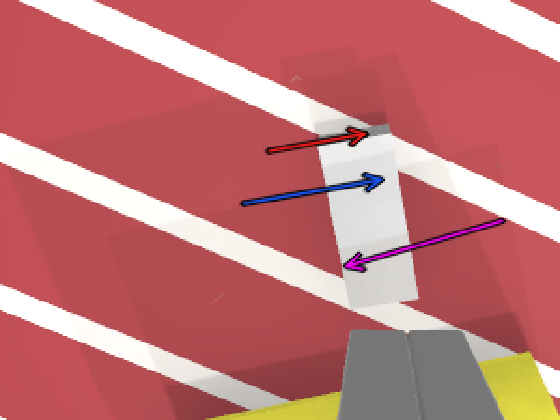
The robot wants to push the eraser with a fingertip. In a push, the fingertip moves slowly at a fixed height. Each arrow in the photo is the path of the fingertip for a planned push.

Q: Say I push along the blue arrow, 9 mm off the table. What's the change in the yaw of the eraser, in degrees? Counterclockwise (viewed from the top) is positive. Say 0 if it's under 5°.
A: -43
